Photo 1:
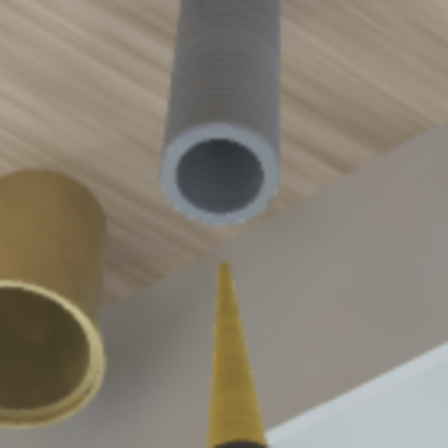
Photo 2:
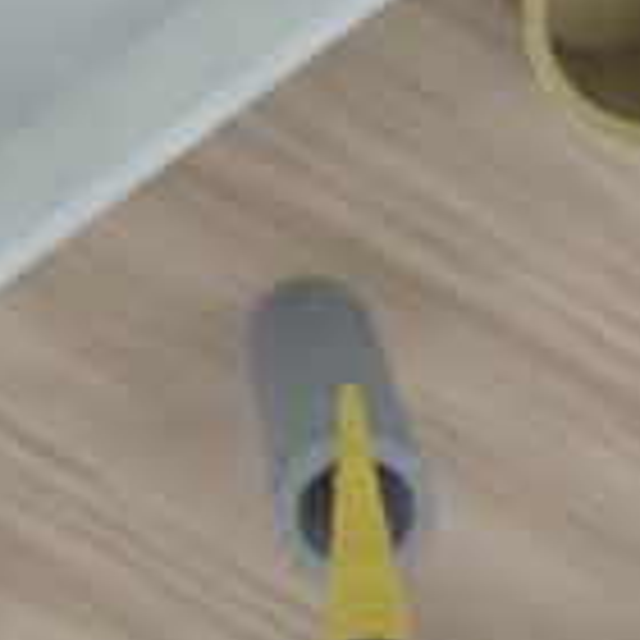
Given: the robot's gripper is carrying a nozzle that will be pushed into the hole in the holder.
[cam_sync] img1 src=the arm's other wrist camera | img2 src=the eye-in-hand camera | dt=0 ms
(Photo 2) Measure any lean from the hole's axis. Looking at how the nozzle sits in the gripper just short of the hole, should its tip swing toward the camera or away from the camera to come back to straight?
Its tip should swing 7° away from the camera.
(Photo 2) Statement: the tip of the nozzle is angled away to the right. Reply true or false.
true
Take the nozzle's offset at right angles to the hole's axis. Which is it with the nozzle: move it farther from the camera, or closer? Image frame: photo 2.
Move it farther from the camera, 13.5 mm.
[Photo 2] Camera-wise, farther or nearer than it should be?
Nearer
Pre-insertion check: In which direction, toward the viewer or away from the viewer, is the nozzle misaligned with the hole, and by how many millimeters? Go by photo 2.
Toward the viewer, 13.5 mm
